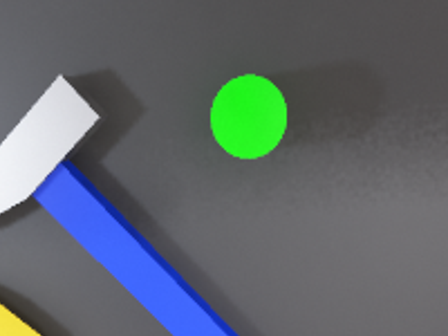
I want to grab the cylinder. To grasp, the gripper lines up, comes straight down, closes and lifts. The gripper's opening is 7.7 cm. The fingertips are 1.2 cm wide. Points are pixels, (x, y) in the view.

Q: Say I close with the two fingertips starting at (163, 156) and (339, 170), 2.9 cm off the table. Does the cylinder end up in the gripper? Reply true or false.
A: false
